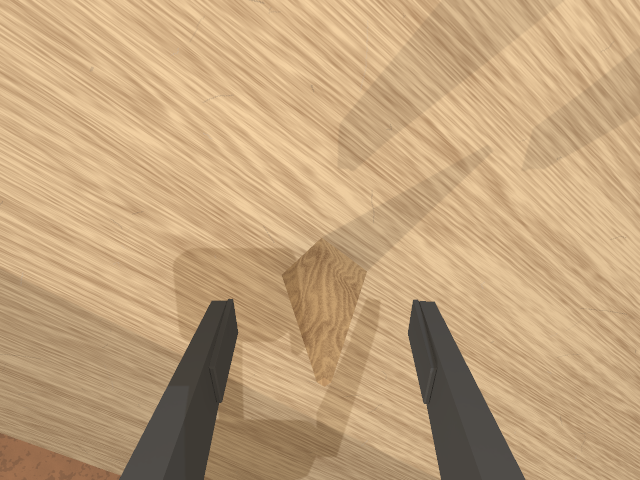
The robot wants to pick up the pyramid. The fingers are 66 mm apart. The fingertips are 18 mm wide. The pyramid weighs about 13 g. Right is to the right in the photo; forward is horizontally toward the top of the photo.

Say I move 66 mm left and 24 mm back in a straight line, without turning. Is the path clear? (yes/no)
no
